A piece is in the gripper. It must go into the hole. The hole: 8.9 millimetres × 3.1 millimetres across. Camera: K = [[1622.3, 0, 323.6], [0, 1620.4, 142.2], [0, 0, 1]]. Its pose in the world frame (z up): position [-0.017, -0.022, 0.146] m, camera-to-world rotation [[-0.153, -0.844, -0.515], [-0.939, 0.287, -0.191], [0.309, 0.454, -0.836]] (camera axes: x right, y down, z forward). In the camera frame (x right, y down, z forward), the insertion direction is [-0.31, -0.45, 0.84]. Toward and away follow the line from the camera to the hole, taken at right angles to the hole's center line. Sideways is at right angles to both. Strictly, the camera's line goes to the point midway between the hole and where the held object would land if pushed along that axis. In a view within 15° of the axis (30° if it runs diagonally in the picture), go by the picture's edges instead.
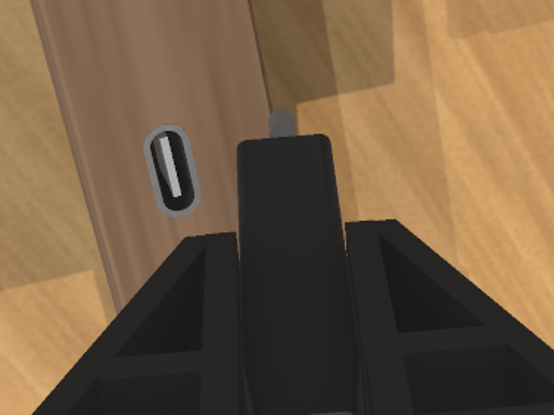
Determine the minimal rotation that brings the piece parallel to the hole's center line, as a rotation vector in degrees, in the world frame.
[14, -2, 0]
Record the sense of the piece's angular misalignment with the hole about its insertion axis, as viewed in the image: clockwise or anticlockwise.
clockwise
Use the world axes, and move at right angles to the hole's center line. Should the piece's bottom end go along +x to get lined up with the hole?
No
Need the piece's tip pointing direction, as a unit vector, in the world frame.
[-0.04, -0.25, -0.97]
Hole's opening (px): (172, 171)
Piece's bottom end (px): (283, 147)
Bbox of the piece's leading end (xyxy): [268, 108, 299, 185]
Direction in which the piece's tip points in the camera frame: [-0.06, -0.48, 0.88]
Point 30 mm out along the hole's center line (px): (260, 349)
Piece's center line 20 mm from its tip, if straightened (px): (352, 256)
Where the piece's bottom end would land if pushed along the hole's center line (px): (275, 134)
